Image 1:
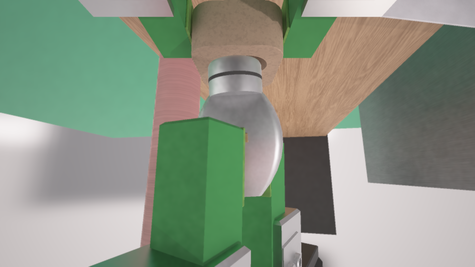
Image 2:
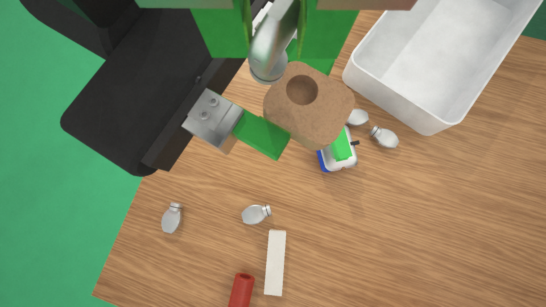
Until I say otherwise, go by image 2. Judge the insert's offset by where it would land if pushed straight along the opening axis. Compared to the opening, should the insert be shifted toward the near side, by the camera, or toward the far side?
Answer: Toward the near side, 2.1 mm.

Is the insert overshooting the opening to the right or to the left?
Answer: left

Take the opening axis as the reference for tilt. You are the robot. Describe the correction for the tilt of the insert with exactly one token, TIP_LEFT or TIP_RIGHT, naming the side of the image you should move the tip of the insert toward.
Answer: TIP_RIGHT

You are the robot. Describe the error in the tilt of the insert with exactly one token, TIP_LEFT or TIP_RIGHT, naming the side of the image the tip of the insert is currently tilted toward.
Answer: TIP_LEFT
